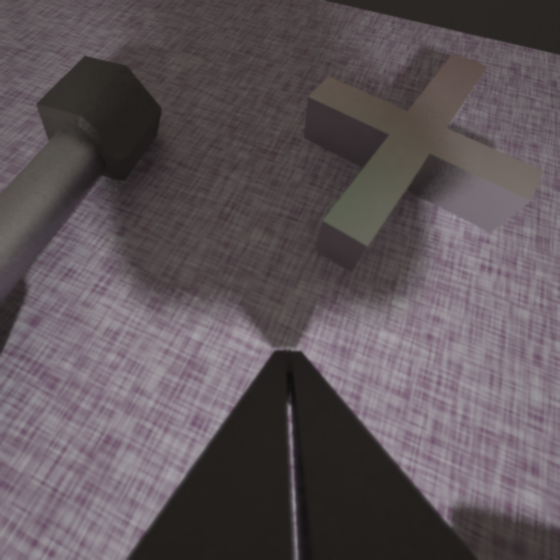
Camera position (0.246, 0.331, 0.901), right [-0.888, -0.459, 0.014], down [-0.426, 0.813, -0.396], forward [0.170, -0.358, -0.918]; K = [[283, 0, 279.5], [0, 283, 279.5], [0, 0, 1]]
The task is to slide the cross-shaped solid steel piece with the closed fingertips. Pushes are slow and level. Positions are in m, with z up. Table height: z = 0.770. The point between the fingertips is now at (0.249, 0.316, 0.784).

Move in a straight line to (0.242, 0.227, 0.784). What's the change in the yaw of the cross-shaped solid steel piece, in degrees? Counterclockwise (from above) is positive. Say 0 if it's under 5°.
0
